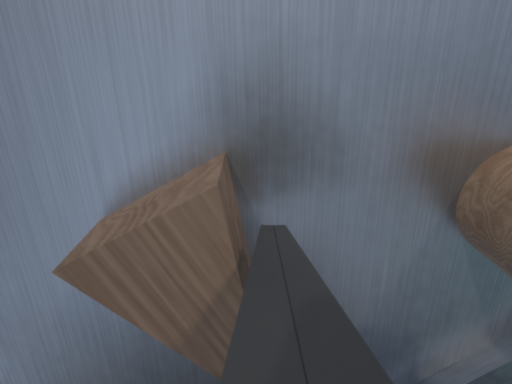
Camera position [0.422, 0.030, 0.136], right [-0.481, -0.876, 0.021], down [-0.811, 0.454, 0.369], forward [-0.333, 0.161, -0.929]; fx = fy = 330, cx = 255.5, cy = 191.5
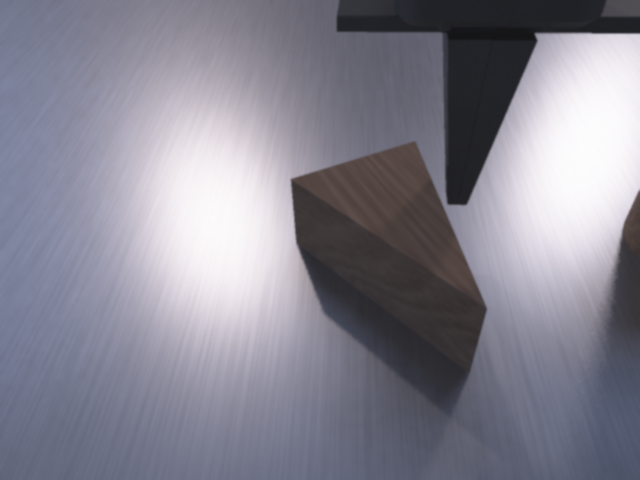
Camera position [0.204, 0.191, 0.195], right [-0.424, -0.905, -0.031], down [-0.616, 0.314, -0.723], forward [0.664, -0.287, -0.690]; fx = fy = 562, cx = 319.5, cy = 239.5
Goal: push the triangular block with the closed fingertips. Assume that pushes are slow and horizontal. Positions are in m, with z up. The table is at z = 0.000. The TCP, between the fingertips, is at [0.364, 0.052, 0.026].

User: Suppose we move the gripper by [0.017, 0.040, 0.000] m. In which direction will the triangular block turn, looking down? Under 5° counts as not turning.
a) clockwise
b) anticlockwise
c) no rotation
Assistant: b

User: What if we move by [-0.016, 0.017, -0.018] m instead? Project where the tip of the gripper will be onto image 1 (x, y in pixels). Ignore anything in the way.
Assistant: [253, 257]

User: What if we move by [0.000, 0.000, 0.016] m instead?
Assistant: [275, 259]

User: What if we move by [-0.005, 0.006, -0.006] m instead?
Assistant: [264, 244]

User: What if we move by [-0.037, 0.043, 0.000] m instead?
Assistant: [224, 342]

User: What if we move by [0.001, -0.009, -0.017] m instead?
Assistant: [288, 204]
